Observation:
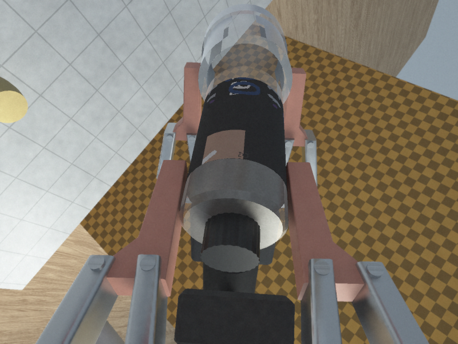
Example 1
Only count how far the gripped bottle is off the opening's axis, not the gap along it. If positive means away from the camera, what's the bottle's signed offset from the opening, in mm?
-4.1 mm
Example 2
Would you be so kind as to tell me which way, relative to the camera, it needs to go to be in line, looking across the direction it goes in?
Away from the camera
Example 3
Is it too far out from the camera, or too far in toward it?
Too far in toward the camera, 4.1 mm.
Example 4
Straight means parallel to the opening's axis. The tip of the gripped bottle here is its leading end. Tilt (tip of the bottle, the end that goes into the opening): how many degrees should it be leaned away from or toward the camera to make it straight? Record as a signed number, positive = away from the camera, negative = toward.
7°
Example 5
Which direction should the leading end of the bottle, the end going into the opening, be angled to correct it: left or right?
left
